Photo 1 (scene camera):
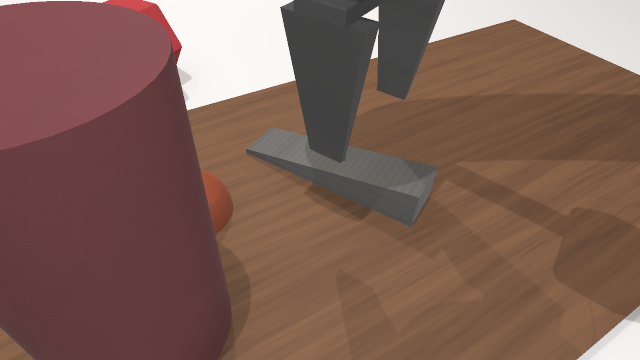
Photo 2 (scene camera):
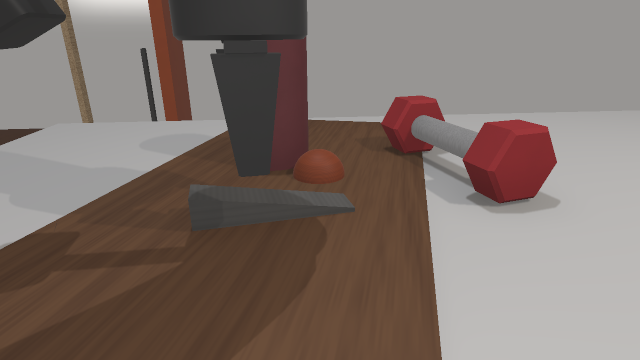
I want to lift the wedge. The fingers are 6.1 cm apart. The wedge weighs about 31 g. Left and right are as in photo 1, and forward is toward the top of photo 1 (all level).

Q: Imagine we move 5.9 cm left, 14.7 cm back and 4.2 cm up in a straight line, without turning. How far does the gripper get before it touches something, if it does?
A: About 6.0 cm
